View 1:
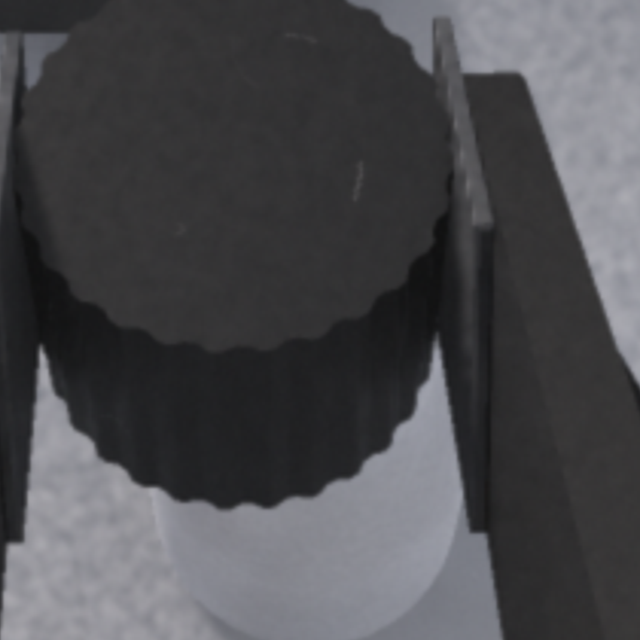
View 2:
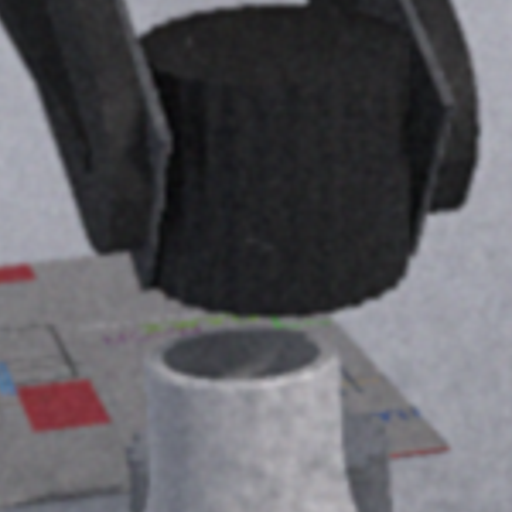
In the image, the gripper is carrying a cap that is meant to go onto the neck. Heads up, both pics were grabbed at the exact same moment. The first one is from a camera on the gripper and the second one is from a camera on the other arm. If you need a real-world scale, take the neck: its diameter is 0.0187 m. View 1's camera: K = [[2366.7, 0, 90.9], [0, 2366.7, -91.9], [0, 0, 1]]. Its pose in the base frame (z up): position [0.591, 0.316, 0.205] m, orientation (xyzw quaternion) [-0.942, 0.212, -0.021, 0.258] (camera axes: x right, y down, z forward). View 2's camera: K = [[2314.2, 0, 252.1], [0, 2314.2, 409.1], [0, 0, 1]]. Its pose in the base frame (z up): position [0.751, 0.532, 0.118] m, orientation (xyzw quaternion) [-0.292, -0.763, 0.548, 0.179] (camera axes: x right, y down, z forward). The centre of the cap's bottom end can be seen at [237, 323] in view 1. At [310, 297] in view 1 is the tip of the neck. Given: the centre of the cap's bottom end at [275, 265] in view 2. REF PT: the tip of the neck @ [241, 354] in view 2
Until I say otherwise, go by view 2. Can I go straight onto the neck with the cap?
No. Tilt the cap's top 7° away from the camera, pivoting on its lower end. Move the cap 3.8 mm left and 5.5 mm towards the camera. Then guide it straight on.
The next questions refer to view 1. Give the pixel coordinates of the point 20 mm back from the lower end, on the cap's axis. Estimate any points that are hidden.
[231, 170]
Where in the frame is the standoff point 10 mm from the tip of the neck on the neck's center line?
[311, 243]
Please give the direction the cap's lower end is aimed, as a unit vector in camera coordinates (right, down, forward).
[0.07, 0.59, 0.80]
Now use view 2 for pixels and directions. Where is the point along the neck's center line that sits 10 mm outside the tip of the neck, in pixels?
[235, 254]
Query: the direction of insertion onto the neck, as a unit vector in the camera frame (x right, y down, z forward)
[0.05, 0.94, 0.34]
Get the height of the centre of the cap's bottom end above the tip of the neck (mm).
7.1 mm
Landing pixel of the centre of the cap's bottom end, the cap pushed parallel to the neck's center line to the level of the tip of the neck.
[279, 335]
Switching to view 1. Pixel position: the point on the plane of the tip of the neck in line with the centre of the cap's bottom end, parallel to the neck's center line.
[239, 358]
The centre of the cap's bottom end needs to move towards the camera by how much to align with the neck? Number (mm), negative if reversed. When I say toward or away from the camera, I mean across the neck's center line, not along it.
-4.5
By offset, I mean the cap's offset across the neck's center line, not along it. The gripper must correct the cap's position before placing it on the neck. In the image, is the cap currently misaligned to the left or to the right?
To the left
